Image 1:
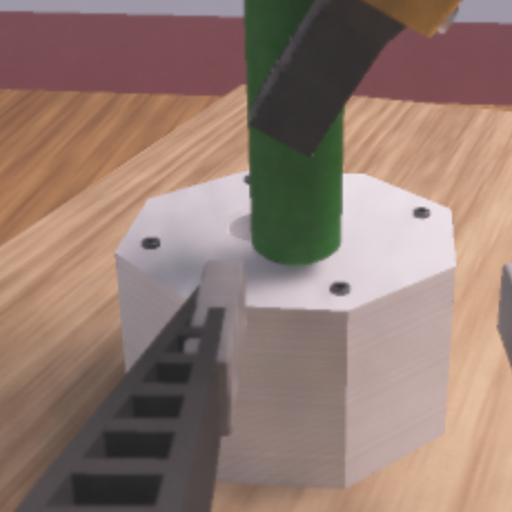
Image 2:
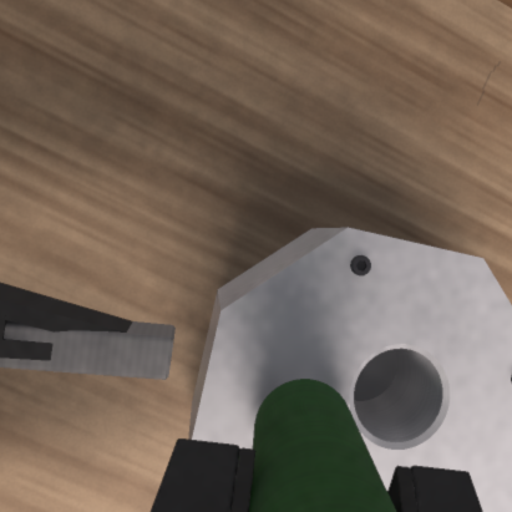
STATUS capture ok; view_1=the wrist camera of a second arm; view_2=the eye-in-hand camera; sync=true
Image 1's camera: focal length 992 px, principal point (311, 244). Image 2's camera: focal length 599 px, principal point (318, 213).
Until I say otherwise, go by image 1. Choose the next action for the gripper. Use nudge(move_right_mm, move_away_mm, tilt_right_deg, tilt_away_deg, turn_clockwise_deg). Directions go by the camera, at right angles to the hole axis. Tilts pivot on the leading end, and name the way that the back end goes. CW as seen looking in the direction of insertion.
nudge(-5.3, 19.8, 0, 6, 0)
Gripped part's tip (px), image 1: (296, 245)
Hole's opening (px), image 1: (271, 223)
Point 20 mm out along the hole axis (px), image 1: (269, 137)
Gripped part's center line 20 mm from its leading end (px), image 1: (296, 155)
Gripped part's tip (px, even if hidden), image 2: (303, 426)
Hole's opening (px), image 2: (400, 396)
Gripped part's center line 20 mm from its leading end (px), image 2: (310, 468)
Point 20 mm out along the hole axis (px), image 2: (438, 429)
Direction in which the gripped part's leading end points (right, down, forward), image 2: [-0.08, 0.04, 1.00]
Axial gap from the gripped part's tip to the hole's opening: 4 mm
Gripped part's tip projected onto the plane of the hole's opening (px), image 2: (300, 420)
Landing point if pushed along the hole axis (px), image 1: (296, 262)
